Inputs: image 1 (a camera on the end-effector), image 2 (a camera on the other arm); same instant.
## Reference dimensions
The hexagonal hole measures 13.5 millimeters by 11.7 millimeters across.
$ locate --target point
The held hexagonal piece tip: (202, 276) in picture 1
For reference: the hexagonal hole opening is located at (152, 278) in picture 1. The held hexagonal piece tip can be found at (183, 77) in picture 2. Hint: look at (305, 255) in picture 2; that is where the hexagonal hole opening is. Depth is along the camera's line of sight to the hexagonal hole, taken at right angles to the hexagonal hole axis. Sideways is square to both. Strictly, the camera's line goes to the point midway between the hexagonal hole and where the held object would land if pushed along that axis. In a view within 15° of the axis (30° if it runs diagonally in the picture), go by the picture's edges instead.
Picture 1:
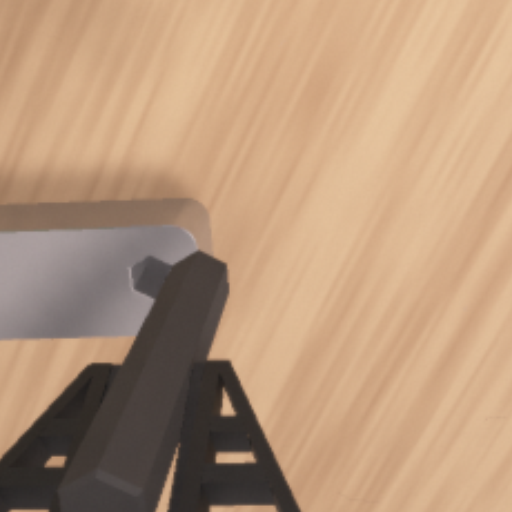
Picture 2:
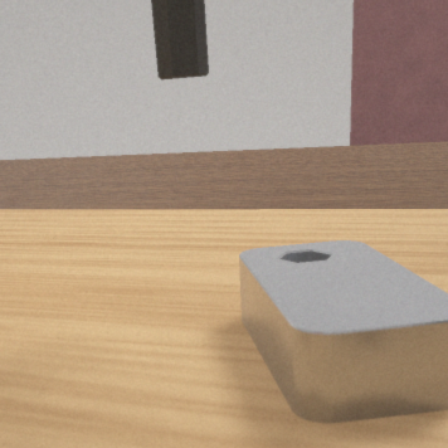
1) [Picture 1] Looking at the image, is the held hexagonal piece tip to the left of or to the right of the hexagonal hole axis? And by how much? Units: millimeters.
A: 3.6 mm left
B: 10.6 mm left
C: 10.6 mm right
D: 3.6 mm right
C
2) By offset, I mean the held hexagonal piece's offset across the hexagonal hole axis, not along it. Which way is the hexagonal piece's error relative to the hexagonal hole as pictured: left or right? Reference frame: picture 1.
Right
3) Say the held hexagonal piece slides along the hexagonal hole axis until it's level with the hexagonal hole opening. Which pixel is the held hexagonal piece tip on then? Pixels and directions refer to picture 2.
(195, 243)
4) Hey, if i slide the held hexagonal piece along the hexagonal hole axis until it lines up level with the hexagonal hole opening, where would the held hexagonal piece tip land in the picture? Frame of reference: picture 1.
(235, 191)
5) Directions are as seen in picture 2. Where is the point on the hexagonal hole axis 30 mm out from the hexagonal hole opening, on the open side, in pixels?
(305, 128)
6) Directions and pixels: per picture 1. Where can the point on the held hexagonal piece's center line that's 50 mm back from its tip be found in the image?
(123, 463)
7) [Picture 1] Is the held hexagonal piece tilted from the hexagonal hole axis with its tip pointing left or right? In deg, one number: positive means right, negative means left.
1
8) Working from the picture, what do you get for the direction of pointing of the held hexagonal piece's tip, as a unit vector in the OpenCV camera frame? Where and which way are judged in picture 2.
[0.08, 0.90, 0.42]
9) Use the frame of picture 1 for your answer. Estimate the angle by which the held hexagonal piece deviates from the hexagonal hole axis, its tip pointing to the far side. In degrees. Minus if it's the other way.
0
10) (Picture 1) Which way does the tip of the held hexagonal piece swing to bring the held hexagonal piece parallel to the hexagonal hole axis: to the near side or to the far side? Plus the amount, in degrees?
0 degrees
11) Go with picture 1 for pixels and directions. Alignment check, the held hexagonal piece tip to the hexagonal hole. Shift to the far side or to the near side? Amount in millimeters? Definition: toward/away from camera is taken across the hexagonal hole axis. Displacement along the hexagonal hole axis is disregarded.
far side, 33.9 mm
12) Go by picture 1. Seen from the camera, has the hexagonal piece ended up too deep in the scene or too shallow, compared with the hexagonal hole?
Too shallow
